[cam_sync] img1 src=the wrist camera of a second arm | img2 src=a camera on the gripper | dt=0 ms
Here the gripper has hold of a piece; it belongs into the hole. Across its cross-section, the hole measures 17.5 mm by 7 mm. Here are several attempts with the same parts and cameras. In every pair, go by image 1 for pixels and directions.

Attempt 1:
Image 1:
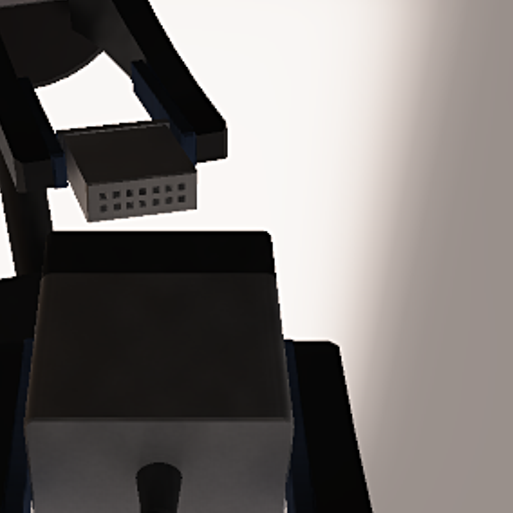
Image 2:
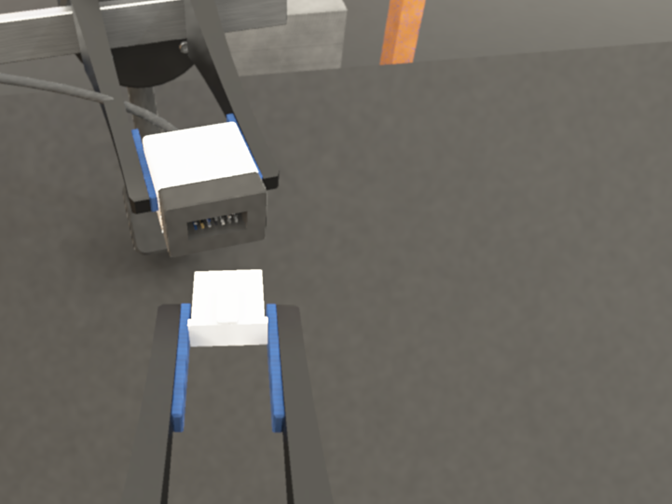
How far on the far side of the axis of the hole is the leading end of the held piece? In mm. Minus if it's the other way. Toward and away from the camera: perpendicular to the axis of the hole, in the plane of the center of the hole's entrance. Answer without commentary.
1
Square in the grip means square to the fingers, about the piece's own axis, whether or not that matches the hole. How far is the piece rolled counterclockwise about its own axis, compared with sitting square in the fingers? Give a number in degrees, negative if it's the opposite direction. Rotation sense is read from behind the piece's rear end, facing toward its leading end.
3.0
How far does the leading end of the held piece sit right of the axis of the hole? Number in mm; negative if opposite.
-2
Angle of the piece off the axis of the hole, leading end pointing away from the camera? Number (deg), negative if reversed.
-8.9
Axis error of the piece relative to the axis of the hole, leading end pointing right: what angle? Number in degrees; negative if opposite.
14.6
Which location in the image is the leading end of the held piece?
(143, 197)
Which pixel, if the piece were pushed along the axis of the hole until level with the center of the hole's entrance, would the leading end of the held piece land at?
(141, 289)

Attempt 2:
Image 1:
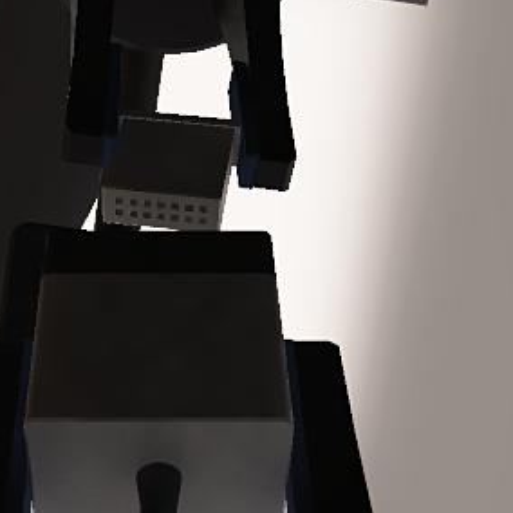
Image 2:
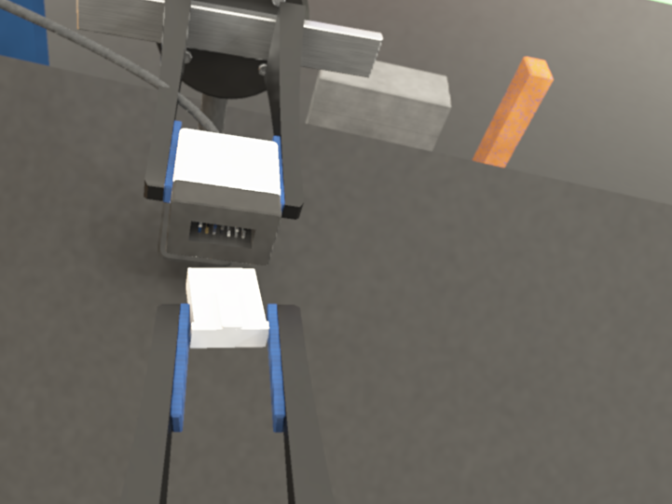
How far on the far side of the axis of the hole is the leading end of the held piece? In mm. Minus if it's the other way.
-3
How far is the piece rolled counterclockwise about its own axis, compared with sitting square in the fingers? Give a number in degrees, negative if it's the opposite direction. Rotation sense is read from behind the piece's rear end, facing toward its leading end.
-7.8
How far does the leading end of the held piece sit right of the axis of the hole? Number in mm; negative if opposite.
0
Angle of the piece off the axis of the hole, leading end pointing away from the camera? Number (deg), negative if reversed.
0.4
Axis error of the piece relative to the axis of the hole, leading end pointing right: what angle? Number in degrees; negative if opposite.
-8.6
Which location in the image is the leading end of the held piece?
(160, 211)
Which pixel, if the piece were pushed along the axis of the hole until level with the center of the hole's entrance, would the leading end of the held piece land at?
(161, 268)

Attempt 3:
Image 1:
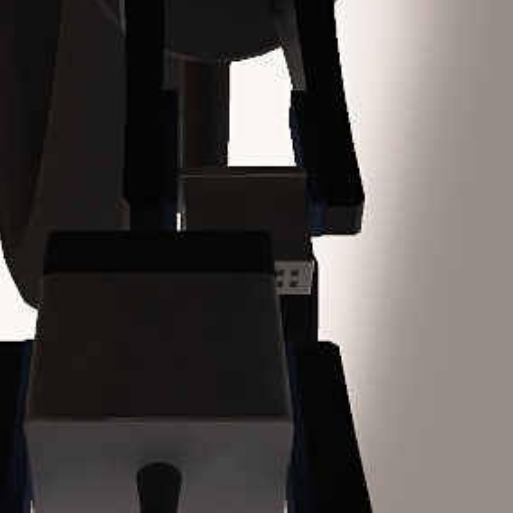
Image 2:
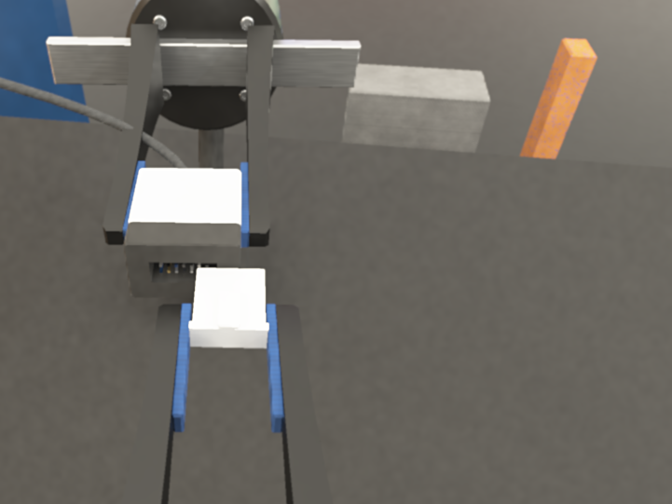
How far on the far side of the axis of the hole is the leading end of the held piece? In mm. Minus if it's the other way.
0
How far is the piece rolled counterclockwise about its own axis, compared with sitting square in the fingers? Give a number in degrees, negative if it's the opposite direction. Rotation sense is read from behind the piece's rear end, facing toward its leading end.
0.1
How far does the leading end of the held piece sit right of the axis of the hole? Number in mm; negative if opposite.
12
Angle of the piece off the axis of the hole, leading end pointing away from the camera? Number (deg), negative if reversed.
3.6
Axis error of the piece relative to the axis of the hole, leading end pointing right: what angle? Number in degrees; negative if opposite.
0.4
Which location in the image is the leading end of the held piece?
(249, 278)
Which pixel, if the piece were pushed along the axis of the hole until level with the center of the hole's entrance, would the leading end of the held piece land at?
(249, 280)
